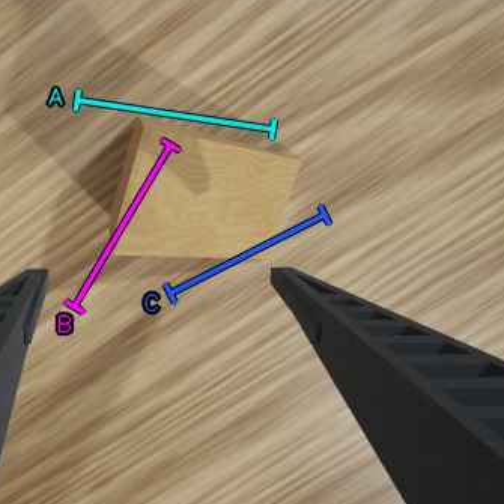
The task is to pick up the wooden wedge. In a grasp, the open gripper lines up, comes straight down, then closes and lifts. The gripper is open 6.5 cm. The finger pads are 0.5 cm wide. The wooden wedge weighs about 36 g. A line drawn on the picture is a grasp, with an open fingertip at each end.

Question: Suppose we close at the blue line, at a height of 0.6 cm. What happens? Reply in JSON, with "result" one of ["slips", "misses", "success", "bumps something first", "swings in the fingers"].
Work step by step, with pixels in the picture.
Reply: Open fingertips: (170, 293) and (324, 214)
Way in: clear.
The fingers overlap it by 0.5 cm from their tips.
They meet a corner or a slope.
That's too steep for friction to hold.
Answer: {"result": "slips"}
